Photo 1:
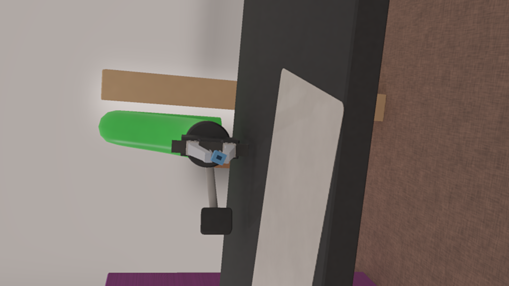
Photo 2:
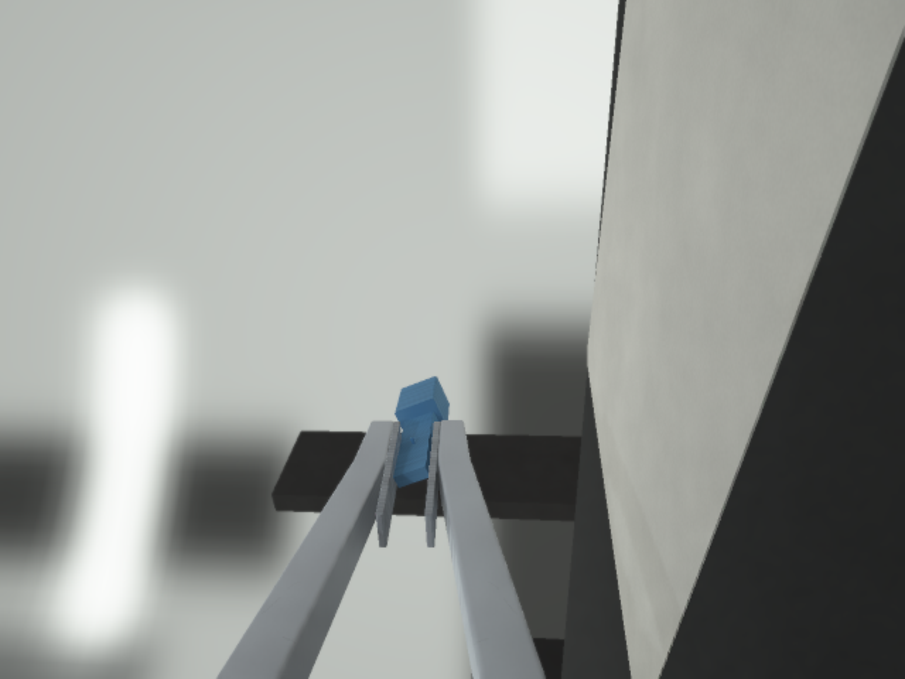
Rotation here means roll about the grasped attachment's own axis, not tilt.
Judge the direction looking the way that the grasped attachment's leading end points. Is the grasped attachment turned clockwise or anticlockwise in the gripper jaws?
Anticlockwise

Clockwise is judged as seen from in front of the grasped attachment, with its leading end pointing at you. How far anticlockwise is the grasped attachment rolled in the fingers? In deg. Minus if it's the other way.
-21

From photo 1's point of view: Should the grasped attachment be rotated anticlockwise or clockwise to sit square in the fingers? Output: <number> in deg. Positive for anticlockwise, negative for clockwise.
21

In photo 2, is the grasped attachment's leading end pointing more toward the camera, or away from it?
Away
